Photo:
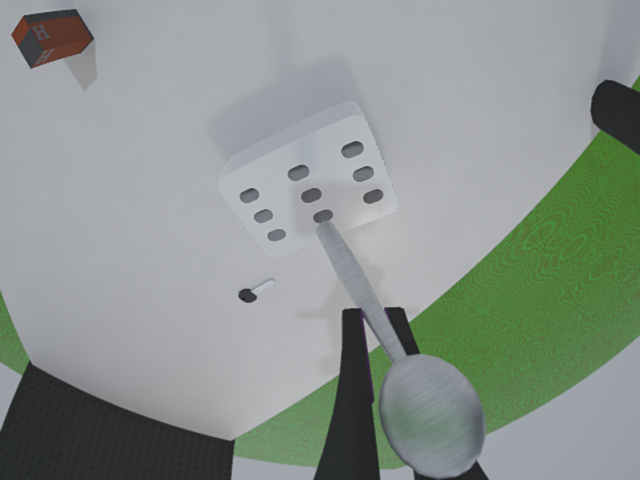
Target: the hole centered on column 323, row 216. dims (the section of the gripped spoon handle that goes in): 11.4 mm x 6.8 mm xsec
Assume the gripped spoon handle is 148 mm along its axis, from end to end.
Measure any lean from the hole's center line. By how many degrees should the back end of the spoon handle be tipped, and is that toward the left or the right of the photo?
12.0°, toward the left.

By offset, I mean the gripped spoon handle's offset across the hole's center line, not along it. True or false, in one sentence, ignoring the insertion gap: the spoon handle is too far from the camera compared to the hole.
False, it is not too far from the camera.

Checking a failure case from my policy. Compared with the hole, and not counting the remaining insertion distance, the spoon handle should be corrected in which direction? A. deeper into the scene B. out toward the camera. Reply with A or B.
A

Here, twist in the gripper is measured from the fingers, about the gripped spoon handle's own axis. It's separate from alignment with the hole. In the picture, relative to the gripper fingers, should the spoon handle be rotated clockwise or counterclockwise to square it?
It should be rotated clockwise.

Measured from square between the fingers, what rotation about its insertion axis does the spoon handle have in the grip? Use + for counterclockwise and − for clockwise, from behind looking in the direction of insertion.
30.9°

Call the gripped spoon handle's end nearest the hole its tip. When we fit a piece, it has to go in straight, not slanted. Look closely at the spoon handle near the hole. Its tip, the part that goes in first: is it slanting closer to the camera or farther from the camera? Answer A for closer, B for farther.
B
